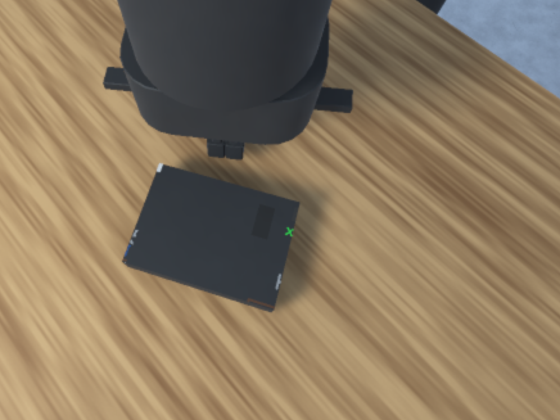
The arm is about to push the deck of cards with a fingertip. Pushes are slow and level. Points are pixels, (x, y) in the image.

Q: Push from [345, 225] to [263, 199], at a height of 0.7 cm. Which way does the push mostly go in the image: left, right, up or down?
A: left

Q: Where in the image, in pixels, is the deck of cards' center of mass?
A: [213, 234]

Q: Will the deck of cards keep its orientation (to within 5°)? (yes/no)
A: no
